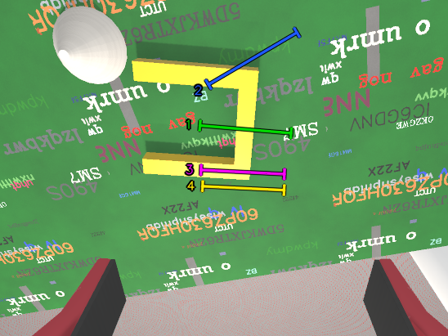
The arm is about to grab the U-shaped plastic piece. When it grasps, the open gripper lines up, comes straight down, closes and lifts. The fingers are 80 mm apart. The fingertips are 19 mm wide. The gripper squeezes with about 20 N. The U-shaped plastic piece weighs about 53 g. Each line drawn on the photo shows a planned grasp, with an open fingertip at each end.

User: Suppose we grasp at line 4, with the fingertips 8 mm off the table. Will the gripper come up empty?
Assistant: Yes.
